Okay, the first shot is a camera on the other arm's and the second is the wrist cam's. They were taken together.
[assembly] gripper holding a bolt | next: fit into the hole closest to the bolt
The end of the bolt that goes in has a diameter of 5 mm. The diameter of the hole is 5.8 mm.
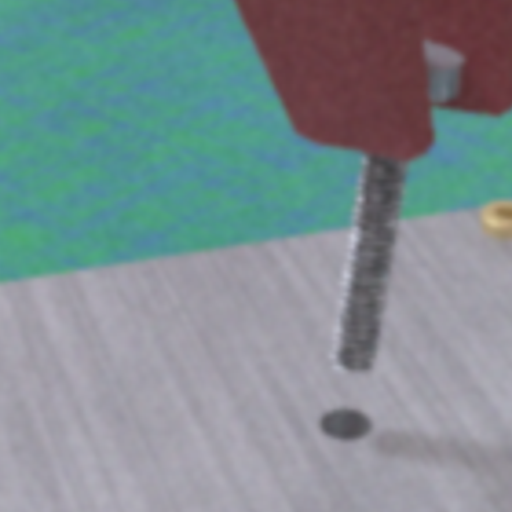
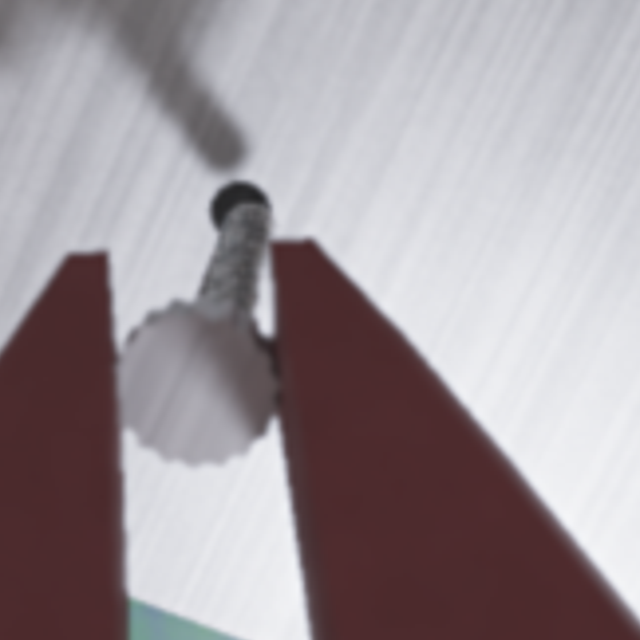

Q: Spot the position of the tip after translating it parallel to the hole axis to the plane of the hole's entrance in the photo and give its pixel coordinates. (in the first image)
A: (348, 429)

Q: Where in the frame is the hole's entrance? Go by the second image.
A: (240, 211)

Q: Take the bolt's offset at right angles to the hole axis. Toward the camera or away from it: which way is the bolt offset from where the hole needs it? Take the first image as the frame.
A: Toward

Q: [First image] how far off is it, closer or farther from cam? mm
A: closer, 0.9 mm

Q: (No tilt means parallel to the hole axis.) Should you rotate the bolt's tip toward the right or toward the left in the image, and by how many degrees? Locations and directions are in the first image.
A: Toward the right, 5°

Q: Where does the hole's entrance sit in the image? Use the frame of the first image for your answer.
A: (346, 424)

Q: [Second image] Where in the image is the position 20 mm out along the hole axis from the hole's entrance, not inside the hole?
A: (255, 281)

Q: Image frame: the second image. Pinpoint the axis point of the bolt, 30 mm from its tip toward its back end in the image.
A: (204, 364)

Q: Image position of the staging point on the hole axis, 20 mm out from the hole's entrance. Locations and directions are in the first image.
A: (354, 269)

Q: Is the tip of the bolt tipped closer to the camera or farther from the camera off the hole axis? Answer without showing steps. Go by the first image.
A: closer

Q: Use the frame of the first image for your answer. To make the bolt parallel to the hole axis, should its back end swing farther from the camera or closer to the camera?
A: closer

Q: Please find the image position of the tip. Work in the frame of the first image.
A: (352, 365)

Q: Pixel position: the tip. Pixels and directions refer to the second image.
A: (251, 229)

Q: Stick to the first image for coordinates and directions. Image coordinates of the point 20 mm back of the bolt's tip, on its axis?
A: (380, 192)

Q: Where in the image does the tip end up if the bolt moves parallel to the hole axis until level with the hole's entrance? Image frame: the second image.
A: (245, 202)

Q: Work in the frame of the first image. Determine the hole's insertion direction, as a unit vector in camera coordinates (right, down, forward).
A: [0.01, 0.85, 0.53]
